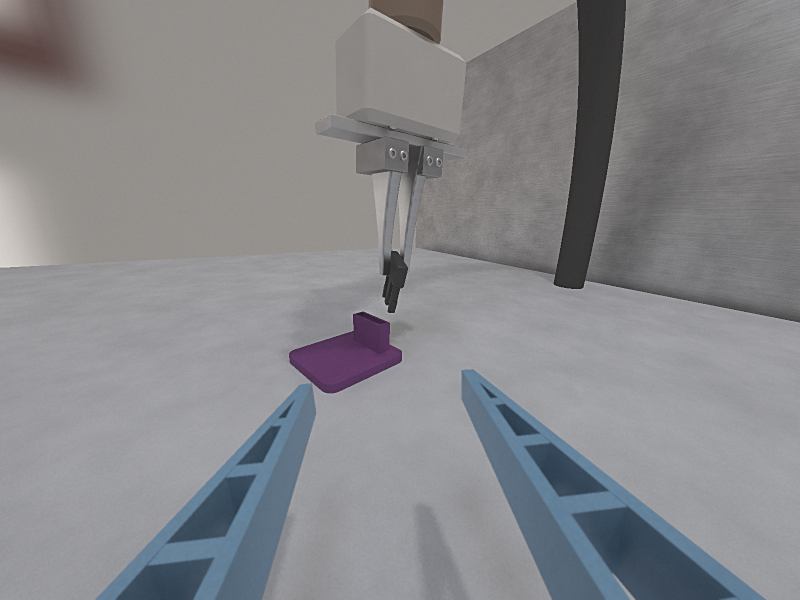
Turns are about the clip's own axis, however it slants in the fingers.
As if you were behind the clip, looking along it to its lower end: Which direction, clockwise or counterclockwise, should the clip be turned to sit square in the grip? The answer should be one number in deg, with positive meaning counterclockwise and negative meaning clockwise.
23
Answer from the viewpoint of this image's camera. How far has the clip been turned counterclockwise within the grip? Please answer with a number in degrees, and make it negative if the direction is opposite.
-23
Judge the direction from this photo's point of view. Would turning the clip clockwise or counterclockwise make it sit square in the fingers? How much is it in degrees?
Counterclockwise, 23°
